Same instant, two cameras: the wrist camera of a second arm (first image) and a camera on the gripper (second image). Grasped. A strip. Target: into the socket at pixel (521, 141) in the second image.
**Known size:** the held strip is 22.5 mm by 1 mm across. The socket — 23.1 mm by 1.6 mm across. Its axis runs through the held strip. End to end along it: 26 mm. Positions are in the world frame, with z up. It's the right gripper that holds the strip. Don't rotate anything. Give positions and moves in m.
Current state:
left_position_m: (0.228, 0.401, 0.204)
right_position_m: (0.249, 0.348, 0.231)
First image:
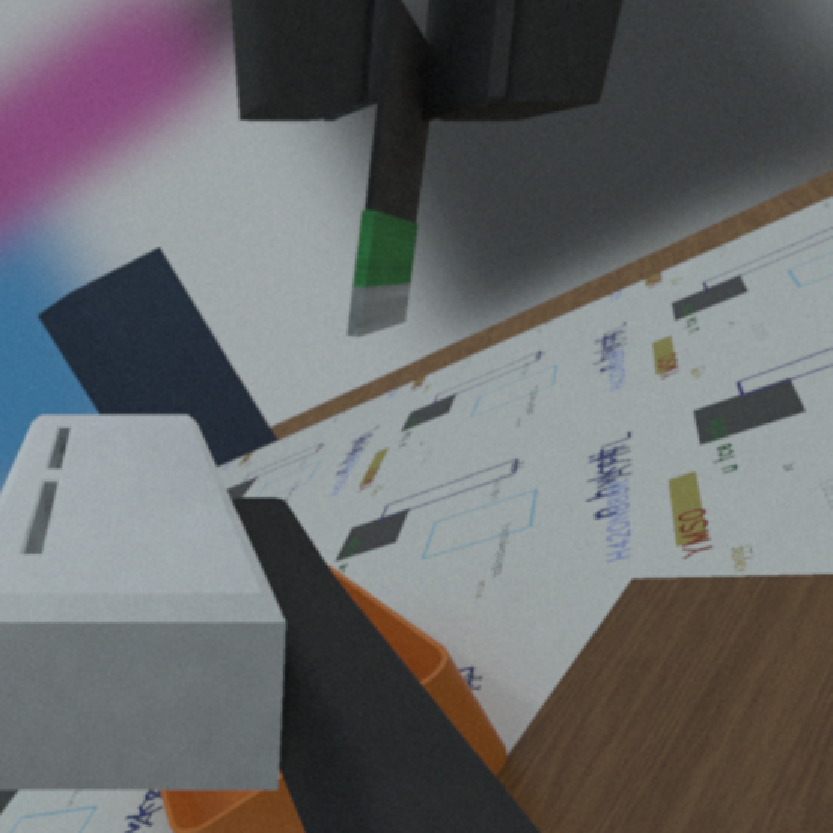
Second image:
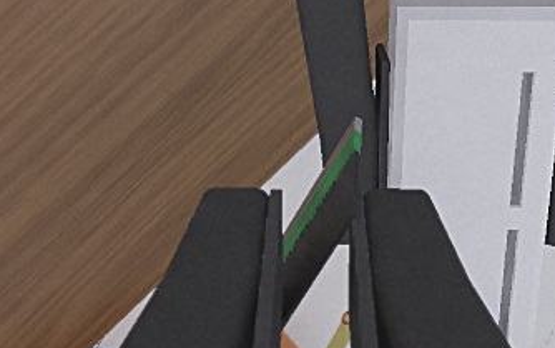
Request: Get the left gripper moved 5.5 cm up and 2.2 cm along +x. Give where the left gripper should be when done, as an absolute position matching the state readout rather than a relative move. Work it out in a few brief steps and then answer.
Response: Now at (0.228, 0.401, 0.204)
Move by (0.022, 0.000, 0.055)
x: 0.228 + 0.022 = 0.250
y: 0.401 + 0.000 = 0.401
z: 0.204 + 0.055 = 0.259
Answer: (0.250, 0.401, 0.259)
